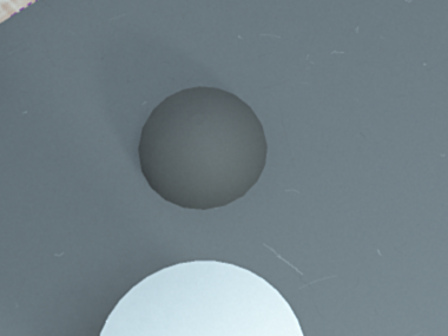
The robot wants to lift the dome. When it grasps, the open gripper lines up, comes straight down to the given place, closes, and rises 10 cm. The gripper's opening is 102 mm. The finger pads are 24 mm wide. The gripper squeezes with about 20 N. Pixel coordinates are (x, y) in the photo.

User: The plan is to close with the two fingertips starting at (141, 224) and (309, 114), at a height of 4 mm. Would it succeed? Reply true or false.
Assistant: true
